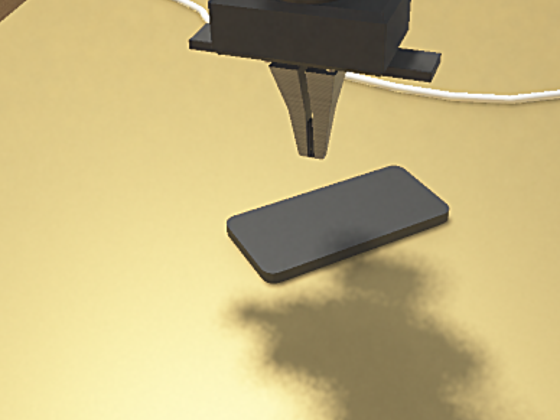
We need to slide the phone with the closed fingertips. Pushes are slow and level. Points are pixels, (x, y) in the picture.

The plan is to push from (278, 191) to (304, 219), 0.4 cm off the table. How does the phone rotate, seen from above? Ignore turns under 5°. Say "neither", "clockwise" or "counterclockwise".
counterclockwise
